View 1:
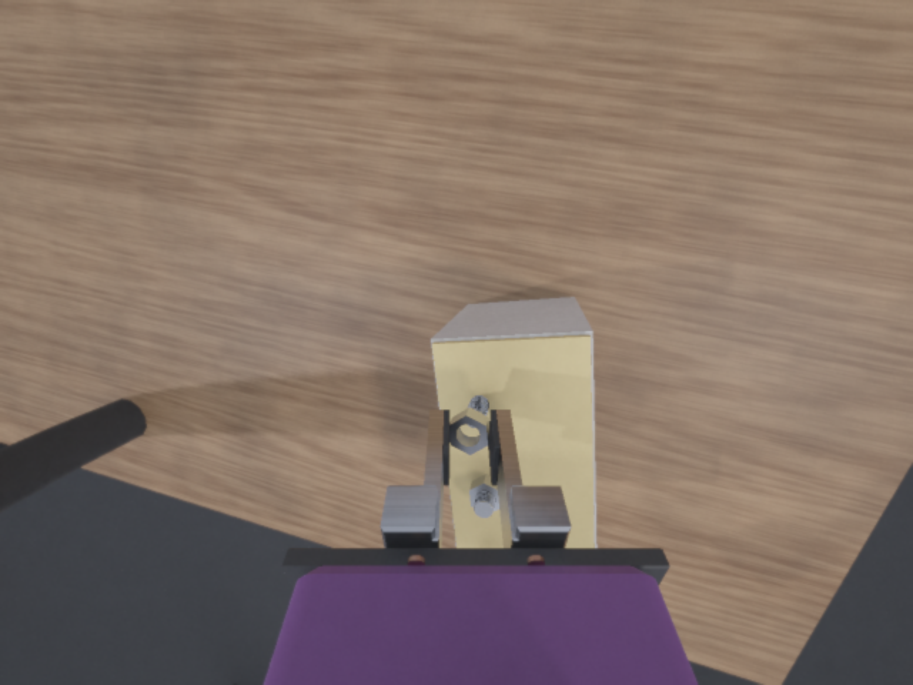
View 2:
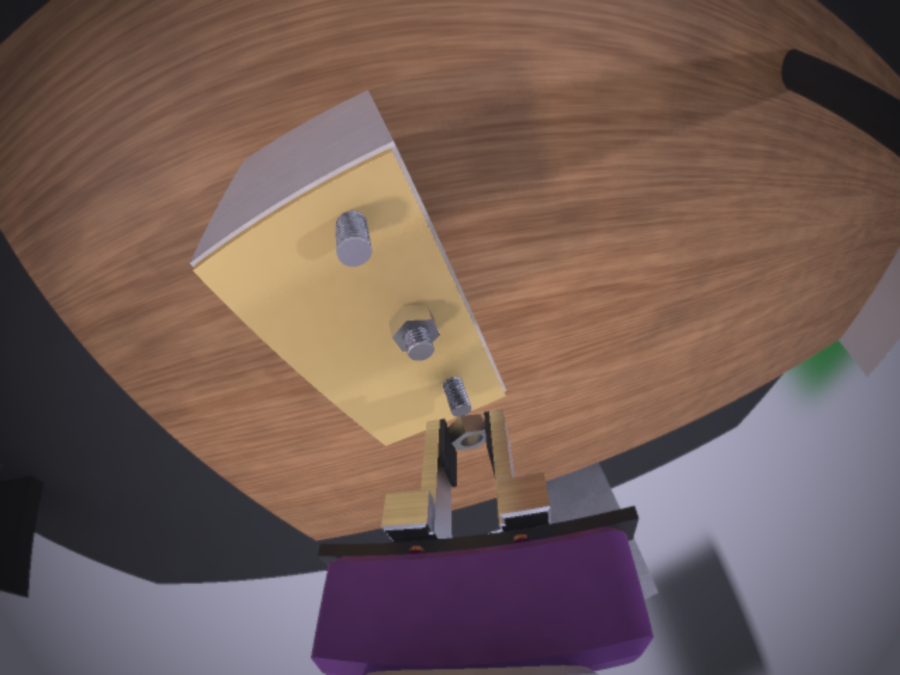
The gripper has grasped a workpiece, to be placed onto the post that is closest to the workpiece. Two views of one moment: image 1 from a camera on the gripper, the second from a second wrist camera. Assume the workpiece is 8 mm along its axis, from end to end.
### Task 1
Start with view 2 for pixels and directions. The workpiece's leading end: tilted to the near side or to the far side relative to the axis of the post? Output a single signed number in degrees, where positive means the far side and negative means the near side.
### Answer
0
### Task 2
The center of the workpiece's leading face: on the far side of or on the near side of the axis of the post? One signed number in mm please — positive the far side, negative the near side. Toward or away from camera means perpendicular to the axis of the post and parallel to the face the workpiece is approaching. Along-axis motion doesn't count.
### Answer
0.0
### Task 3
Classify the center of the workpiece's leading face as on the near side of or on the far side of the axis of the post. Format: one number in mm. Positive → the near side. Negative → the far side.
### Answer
0.0
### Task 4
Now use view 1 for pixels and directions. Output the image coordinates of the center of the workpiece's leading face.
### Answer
[471, 426]
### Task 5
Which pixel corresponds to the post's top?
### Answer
[474, 419]
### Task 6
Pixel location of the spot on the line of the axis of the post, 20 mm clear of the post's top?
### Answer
[466, 440]
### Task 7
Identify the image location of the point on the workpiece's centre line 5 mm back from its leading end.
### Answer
[469, 431]
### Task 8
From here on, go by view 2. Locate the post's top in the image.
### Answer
[461, 411]
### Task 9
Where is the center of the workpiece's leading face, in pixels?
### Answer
[466, 424]
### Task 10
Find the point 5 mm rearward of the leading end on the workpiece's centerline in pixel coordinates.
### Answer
[469, 433]
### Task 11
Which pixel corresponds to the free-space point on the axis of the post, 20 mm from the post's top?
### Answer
[474, 448]
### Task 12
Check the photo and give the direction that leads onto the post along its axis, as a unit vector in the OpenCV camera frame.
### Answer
[-0.27, -0.72, 0.64]
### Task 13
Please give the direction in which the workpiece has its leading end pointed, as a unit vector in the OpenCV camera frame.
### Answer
[-0.26, -0.72, 0.64]
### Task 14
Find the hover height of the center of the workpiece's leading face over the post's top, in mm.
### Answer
7.2 mm
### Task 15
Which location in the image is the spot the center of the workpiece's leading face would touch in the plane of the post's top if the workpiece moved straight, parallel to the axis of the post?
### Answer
[461, 411]
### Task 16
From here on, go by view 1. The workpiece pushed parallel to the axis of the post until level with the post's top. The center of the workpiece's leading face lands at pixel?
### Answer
[474, 419]
